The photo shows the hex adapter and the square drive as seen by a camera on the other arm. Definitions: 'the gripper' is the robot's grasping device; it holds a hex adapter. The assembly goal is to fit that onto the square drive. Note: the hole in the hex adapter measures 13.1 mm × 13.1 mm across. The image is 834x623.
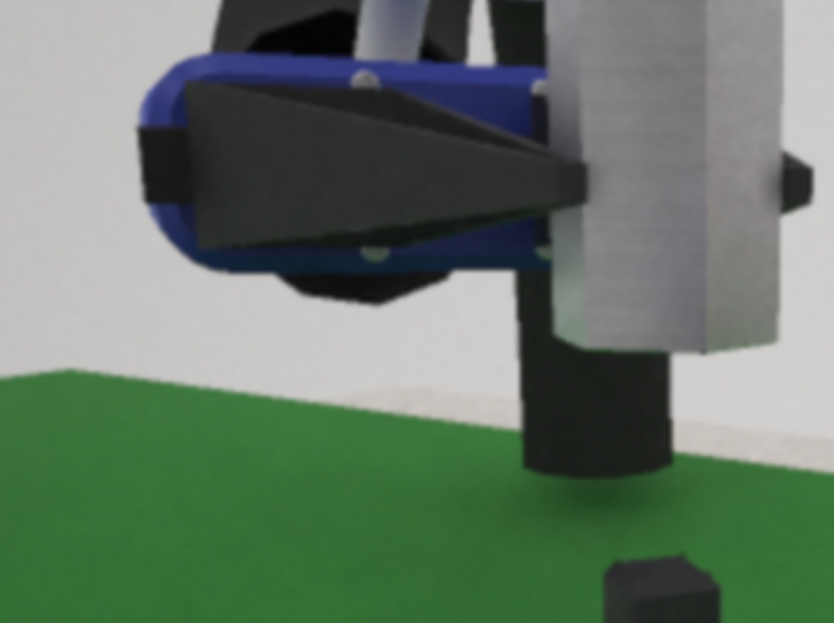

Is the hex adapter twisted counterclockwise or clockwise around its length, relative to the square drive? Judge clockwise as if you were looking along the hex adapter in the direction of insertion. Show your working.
Across its lower end, its midline runs from (561, 336) to (771, 343)
Matched to the square drive, that would run from (562, 343) to (763, 336)
So it's rolled about 31° clockwise
So: Clockwise
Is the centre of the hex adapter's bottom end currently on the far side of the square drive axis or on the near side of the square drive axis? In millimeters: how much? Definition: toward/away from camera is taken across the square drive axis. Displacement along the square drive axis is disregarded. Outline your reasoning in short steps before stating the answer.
Lower end at (665, 340), square drive at (661, 566)
Gap along the axis ≈ 30.0 mm
Pushed straight on, it lands at (666, 563)
Its miss has a component of 2.8 px to the far side
Scale that way ≈ 2.07 px/mm
Offset = 2.8 / 2.07 = 1.4 mm
So: Far side, 1.4 mm
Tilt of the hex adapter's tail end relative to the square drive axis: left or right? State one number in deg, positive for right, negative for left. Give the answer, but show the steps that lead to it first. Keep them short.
Lower end at (665, 340)
30 mm back along its center line: (664, 96)
If it were straight, that would be at (664, 96)
The difference has a component of 0.0 px right
At about 8.14 px/mm, that's 0.0 / 8.14 = 0.0 mm
Its tail end leans asin(0.0 / 30) = 0° that way
So: 0
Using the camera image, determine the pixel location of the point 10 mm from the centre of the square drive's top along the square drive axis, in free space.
(660, 493)
